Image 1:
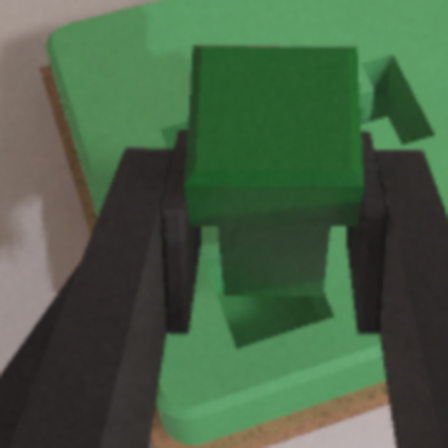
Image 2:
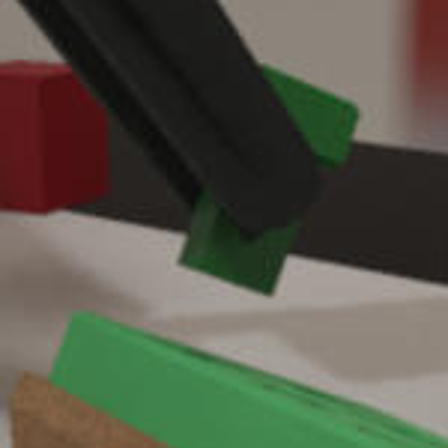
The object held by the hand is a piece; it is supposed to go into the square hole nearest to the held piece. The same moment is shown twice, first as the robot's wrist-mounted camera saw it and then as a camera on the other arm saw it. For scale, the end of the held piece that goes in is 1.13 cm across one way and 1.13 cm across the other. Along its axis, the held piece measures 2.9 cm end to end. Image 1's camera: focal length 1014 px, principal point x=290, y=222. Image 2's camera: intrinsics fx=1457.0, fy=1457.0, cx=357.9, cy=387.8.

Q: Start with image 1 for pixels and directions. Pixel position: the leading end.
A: x=273, y=252

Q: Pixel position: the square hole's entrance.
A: x=268, y=288

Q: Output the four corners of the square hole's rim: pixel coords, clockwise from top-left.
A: x=204, y=260, x=298, y=231, x=334, y=316, x=236, y=349

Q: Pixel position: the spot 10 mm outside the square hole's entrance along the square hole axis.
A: x=268, y=250

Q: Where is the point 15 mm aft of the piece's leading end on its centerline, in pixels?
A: x=274, y=184

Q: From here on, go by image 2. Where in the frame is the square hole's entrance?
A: x=199, y=355

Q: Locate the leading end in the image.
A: x=223, y=280

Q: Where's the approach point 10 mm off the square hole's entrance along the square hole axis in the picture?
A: x=224, y=288

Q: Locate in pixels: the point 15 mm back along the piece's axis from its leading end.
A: x=260, y=179

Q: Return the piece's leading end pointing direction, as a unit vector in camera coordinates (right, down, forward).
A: [-0.34, 0.94, 0.03]

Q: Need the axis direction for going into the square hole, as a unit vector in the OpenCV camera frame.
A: [-0.35, 0.94, 0.03]

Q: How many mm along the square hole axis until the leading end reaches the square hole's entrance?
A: 11 mm

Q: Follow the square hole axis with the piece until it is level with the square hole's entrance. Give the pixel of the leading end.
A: x=196, y=354

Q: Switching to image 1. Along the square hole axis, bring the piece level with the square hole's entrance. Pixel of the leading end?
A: x=273, y=293

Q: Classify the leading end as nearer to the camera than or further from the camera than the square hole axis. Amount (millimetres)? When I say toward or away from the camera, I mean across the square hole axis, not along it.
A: Nearer, 1 mm

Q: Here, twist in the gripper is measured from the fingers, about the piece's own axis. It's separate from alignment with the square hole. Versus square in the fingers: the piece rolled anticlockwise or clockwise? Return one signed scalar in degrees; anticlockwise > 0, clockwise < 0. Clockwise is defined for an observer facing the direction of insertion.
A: 0

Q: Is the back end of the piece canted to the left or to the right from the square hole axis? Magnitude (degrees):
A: 0 deg

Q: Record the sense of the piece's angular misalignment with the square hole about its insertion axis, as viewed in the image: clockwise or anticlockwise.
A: clockwise

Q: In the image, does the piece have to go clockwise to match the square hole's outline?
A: No.
